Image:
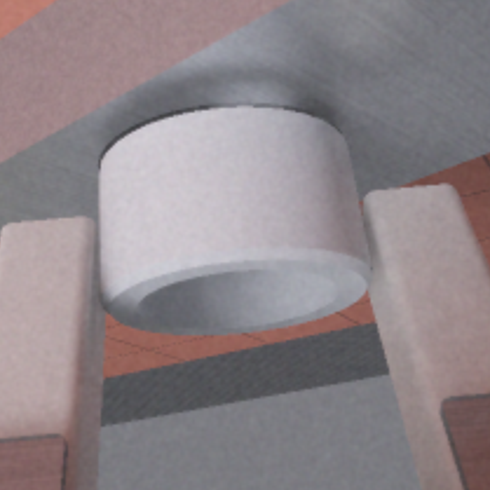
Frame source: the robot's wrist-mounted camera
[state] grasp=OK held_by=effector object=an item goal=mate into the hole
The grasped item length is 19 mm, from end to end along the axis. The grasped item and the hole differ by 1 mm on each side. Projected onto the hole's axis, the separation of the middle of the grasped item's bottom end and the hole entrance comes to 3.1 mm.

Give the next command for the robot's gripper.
Shift the item 5.4 mm farther from the camera. Then push it straight in.
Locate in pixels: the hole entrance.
(222, 162)
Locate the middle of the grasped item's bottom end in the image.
(224, 166)
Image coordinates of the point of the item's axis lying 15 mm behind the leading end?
(234, 269)
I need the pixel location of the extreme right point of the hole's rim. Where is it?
(345, 150)
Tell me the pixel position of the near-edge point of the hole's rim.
(216, 103)
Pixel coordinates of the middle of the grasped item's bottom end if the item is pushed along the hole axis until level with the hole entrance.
(222, 147)
